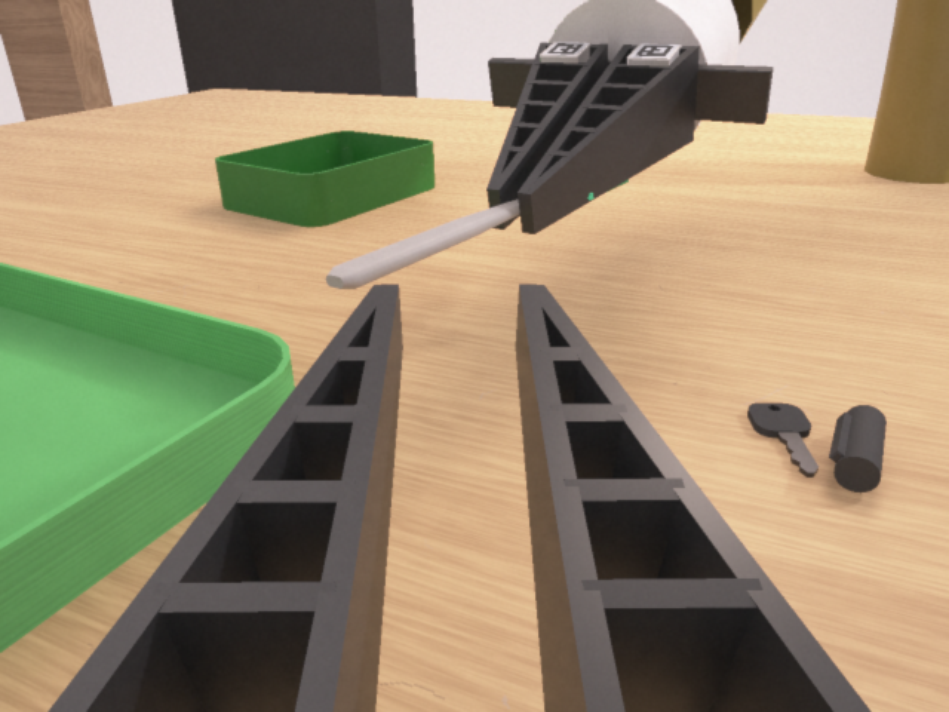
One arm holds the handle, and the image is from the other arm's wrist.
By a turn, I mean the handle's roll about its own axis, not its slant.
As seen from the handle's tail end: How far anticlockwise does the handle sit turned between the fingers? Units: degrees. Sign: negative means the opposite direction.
0
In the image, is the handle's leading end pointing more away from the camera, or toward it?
toward
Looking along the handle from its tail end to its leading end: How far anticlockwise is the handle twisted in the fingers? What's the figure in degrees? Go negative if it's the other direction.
0
